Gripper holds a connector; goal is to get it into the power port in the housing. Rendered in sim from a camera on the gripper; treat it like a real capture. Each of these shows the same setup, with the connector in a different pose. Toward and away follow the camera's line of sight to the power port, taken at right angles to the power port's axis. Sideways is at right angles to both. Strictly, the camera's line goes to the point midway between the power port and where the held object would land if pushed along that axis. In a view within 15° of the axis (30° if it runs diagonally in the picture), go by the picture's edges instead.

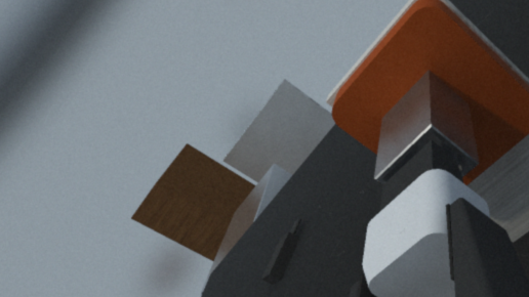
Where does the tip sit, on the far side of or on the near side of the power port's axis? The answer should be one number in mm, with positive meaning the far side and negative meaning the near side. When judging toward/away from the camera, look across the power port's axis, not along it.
0.0
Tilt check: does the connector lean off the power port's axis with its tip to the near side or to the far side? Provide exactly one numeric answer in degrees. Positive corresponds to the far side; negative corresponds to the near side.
0
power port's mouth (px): (426, 171)
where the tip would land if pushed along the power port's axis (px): (426, 171)

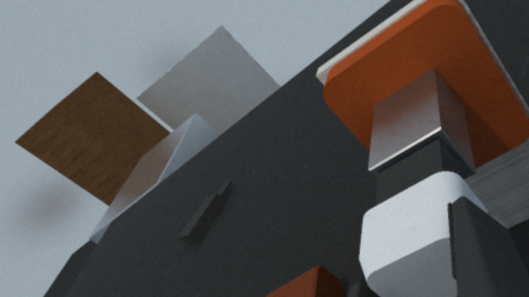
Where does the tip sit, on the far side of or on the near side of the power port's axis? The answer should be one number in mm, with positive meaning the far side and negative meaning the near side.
-0.1
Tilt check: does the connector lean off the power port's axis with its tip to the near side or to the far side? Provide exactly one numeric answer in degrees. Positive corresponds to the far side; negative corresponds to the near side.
0
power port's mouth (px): (422, 172)
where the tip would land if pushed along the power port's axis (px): (422, 172)

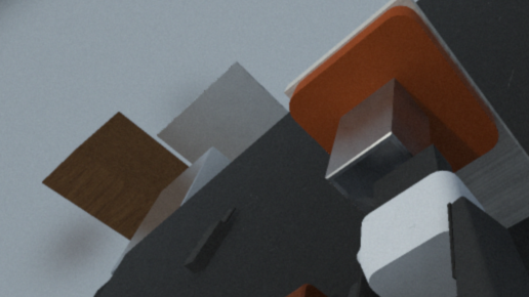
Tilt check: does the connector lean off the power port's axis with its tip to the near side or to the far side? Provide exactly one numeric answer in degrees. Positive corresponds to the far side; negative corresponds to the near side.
2
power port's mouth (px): (379, 178)
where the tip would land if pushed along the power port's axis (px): (418, 178)

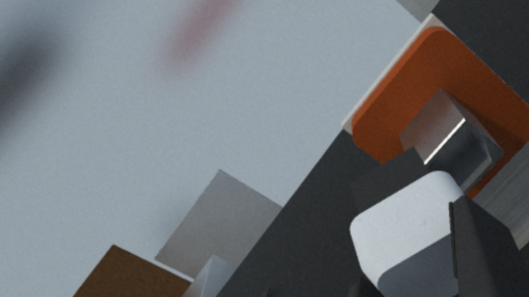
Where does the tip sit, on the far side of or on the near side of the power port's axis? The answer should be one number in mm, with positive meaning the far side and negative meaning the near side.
-9.0
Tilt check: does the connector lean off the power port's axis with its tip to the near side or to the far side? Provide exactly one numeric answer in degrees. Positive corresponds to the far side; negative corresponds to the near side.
-9
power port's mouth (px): (459, 165)
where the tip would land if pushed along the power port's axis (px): (388, 162)

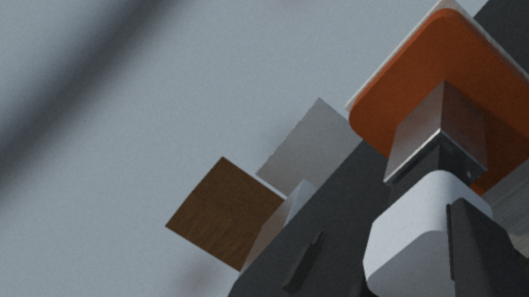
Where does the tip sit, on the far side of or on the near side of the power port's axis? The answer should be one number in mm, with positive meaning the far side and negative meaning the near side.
0.0
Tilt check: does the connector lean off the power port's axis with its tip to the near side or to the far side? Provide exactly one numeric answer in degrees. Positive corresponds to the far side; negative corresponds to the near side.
0
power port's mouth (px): (434, 176)
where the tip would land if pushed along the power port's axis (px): (434, 176)

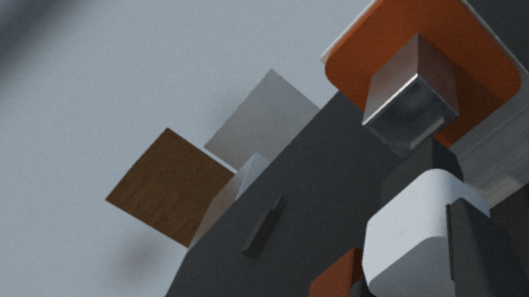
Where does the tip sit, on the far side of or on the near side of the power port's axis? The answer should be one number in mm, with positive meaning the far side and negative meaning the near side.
4.2
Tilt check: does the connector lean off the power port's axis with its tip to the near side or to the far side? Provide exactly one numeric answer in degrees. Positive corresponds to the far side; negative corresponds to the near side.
-3
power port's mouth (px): (410, 120)
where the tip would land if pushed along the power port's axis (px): (425, 133)

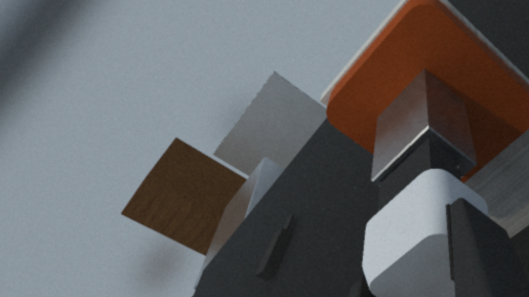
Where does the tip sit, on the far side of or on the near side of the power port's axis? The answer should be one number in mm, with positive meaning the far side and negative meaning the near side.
-0.1
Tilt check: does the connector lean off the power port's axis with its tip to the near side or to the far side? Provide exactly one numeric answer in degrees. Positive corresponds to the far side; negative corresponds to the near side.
0
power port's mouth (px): (423, 173)
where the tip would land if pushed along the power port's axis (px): (423, 172)

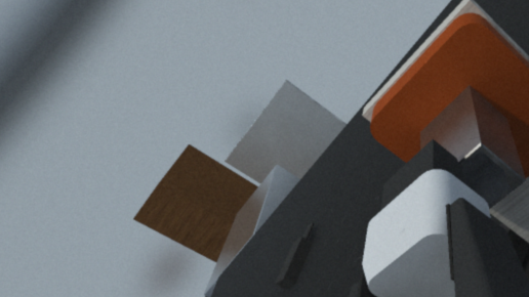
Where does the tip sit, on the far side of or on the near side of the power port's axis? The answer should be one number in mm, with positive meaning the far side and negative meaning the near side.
-5.3
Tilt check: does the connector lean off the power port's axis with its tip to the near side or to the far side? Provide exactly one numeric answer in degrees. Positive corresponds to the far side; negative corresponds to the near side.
-1
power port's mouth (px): (472, 189)
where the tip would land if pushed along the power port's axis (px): (427, 175)
